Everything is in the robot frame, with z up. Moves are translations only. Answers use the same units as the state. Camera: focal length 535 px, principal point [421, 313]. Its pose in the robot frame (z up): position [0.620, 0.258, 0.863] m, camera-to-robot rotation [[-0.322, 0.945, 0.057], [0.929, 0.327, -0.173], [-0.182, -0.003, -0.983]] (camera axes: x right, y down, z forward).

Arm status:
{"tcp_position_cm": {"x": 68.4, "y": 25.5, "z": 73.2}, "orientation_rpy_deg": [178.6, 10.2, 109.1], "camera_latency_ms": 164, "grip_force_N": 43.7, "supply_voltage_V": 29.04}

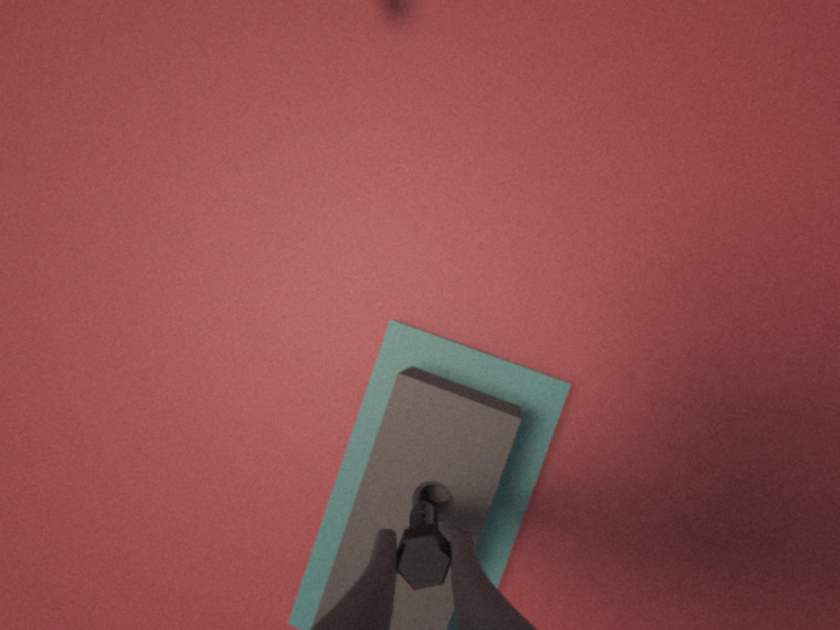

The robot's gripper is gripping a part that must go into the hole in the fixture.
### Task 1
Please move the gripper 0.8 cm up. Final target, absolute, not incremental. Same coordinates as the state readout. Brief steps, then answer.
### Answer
Now at {"x": 68.4, "y": 25.5, "z": 73.2}
Move by {"x": 0.0, "y": 0.0, "z": 0.8}
x: 68.4 + 0.0 = 68.4
y: 25.5 + 0.0 = 25.5
z: 73.2 + 0.8 = 74.0
Final answer: {"x": 68.4, "y": 25.5, "z": 74.0}
